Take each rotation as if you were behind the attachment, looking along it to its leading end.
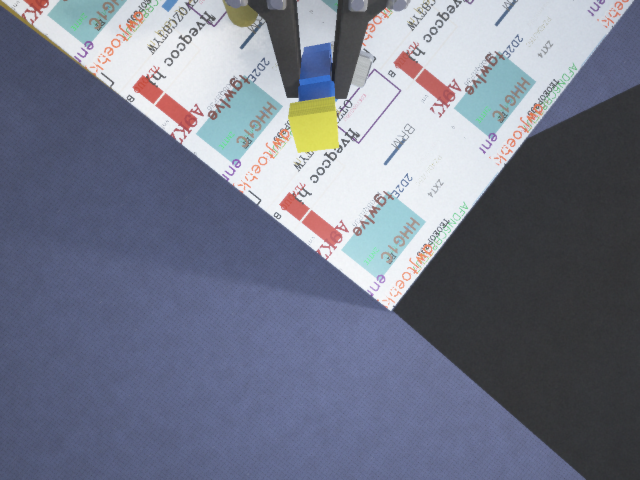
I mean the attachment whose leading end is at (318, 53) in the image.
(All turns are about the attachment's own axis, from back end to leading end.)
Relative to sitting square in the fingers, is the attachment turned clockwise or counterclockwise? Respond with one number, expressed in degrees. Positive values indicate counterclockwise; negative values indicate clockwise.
10

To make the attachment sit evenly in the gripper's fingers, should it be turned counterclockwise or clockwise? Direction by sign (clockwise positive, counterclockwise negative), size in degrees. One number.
10
